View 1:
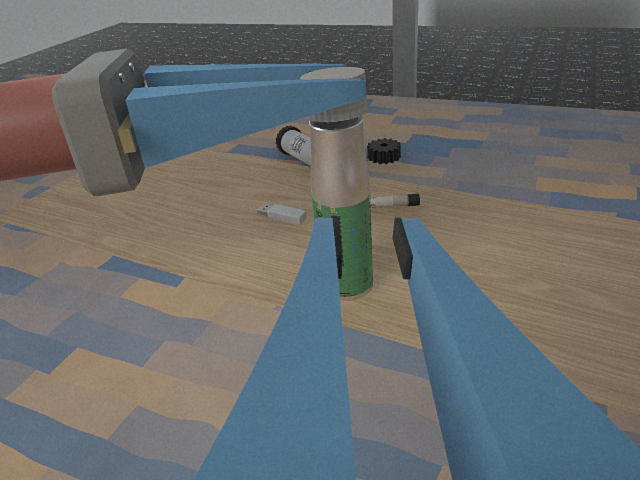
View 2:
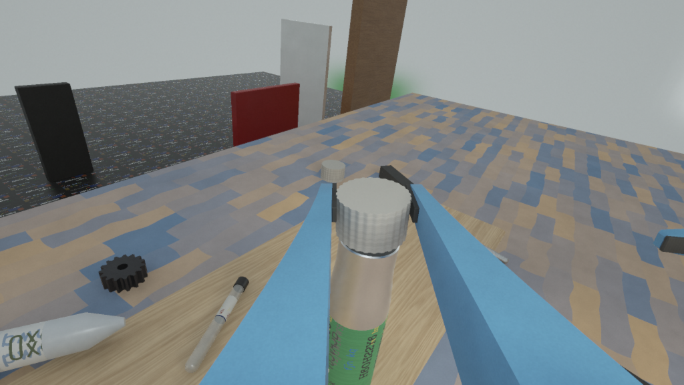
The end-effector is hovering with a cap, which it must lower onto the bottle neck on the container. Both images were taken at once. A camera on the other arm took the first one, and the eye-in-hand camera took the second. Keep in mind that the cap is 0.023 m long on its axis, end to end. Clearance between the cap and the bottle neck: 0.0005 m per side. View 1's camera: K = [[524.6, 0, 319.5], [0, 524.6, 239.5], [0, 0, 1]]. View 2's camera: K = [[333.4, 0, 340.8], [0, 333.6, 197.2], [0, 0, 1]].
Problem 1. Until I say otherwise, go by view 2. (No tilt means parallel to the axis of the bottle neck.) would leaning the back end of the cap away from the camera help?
yes

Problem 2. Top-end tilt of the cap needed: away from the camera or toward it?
The top end needs tilting 2° away from the camera.

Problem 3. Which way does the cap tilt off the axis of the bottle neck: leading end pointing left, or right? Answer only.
Right

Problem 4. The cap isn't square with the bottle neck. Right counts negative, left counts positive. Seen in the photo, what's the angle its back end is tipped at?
5°

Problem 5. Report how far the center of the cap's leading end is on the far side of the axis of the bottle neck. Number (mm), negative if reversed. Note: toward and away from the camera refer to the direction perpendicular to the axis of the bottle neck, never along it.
+0.4
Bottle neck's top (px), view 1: (335,119)
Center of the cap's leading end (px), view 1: (336,112)
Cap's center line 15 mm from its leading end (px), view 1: (333,87)
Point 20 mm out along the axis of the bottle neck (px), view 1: (333,87)
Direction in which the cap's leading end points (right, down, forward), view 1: [0.11, 0.87, 0.48]
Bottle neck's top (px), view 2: (369,237)
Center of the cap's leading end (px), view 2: (370,230)
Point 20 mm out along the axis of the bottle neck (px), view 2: (375,206)
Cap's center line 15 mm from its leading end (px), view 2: (372,207)
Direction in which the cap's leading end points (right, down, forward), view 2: [-0.01, 0.87, 0.50]
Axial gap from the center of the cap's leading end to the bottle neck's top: 4.2 mm
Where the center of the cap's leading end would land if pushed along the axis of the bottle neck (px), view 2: (369,237)
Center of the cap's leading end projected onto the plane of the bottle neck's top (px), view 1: (336,119)

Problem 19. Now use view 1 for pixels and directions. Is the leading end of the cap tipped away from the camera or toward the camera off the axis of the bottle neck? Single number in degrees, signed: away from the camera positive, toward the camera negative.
-5
